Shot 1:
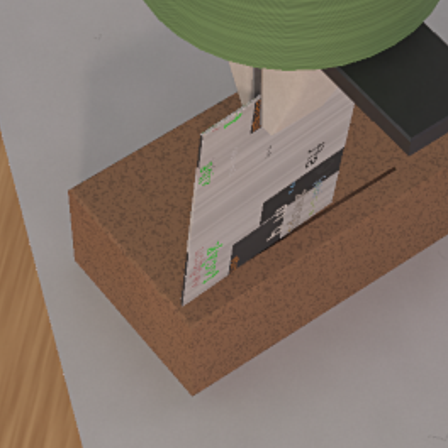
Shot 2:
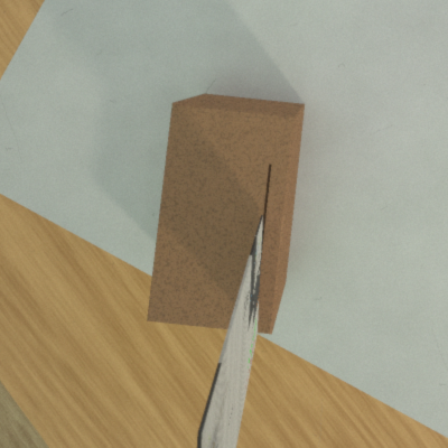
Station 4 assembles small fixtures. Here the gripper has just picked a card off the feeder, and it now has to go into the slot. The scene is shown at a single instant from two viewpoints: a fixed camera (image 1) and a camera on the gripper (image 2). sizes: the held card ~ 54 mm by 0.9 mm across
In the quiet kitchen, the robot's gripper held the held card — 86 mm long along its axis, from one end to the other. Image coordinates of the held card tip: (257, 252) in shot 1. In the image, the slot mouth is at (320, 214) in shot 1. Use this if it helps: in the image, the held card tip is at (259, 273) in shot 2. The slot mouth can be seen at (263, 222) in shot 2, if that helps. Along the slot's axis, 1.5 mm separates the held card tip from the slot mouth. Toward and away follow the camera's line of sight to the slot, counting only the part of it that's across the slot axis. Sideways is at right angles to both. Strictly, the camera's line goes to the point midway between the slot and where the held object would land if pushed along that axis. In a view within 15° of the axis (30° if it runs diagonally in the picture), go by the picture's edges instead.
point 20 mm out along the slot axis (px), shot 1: (323, 171)
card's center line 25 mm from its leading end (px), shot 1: (265, 206)
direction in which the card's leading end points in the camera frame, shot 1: [-0.05, 0.47, 0.88]
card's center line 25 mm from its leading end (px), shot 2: (249, 318)
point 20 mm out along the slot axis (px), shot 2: (251, 247)
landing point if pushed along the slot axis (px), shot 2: (260, 271)
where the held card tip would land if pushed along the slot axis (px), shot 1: (256, 256)
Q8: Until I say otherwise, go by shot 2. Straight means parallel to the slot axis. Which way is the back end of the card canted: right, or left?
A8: It's canted right.
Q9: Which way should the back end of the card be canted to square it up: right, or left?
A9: It should be canted left.
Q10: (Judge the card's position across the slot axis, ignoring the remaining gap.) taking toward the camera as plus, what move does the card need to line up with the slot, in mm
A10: +21.5 mm
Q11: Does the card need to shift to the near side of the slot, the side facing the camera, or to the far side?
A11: near
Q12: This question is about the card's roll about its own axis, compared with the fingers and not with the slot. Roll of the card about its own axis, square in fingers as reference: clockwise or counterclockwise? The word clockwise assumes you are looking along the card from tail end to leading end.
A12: counterclockwise
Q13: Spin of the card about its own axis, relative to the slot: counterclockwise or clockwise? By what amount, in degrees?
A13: 3° counterclockwise
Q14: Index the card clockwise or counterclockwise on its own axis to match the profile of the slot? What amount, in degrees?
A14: 3° clockwise
